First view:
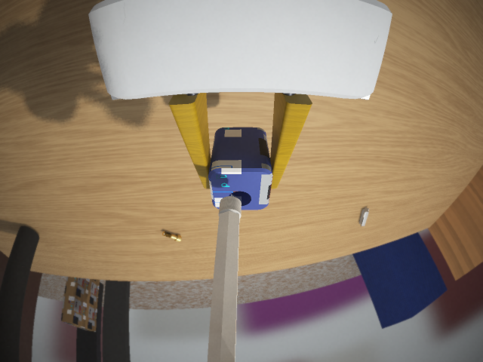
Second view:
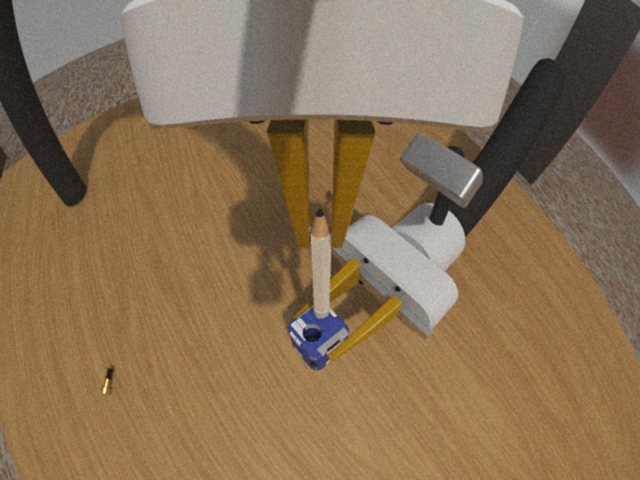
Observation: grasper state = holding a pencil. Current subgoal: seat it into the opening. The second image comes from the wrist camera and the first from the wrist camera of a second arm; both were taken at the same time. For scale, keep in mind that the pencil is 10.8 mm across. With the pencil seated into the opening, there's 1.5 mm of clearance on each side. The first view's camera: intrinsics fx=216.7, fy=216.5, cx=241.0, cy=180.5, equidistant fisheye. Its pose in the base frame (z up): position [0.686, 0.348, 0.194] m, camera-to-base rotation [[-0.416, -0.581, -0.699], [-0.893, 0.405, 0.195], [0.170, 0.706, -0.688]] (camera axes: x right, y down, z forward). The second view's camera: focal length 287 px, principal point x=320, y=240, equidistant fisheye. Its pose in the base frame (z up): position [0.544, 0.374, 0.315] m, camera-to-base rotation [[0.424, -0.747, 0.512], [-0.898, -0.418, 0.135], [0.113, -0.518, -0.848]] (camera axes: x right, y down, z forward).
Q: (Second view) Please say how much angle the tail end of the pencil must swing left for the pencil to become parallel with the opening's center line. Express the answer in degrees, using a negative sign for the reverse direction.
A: -1
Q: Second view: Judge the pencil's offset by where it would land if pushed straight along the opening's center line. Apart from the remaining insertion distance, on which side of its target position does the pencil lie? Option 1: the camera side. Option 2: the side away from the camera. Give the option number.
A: 2
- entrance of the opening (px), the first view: x=239, y=199
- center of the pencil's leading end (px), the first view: x=230, y=201
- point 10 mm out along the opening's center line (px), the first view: x=239, y=213
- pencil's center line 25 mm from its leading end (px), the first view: x=227, y=246
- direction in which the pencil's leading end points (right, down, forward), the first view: [0.02, -0.72, 0.70]
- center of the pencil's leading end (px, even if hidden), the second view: x=321, y=311
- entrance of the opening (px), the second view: x=311, y=332
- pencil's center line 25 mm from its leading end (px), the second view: x=321, y=294
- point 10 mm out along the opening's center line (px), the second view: x=311, y=327
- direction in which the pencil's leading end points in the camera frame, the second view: [0.01, 0.64, 0.77]
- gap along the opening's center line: 11.7 mm
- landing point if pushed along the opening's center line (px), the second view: x=321, y=318
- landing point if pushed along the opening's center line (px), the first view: x=231, y=184
